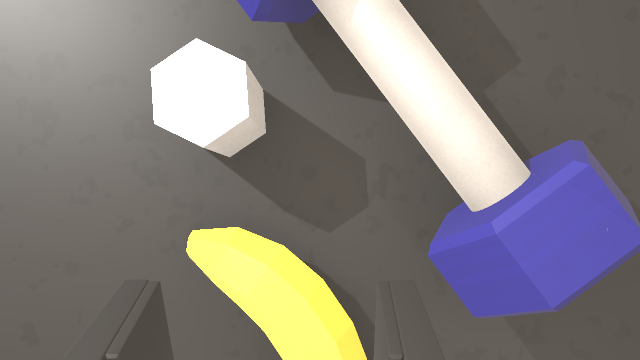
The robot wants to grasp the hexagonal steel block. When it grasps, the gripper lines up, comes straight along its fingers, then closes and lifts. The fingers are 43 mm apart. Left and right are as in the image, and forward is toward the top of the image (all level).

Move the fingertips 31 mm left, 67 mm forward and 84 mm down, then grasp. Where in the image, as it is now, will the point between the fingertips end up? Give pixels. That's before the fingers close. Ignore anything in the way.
(220, 92)

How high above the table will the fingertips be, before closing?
16 mm

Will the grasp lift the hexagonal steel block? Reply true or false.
true

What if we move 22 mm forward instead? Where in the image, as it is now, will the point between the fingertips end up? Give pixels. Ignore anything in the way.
(271, 219)

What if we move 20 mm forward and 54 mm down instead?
(292, 217)

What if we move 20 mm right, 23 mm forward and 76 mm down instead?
(351, 203)
